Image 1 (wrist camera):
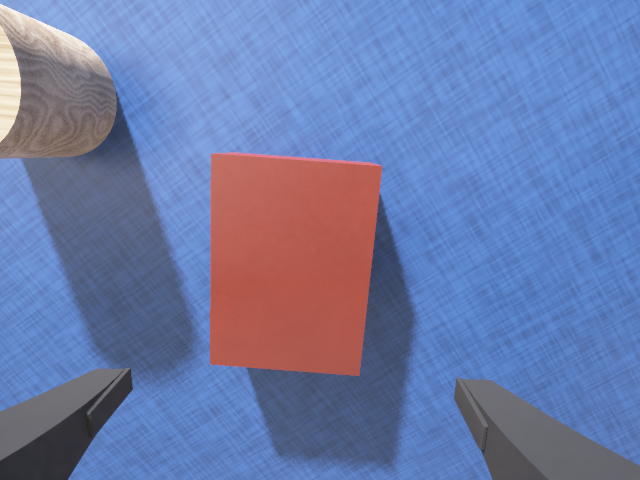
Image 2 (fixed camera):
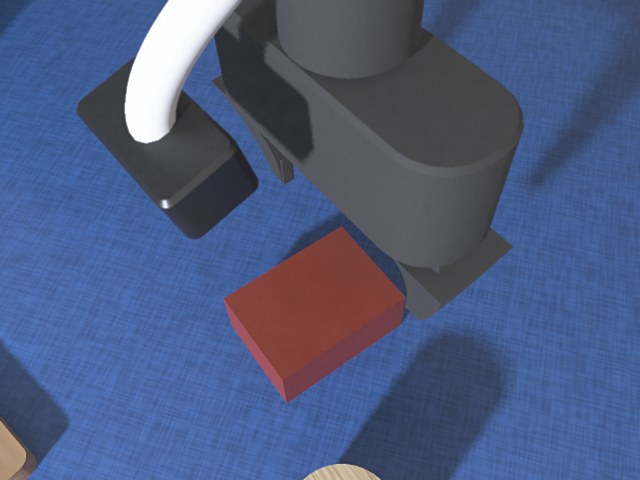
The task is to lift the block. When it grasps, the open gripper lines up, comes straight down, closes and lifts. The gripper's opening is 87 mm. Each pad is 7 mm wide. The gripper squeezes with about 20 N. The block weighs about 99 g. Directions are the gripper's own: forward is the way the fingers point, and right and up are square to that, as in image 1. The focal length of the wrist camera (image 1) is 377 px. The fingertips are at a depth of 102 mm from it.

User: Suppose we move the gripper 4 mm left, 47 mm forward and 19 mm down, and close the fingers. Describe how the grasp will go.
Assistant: A finger catches its edge, and pushes it aside.
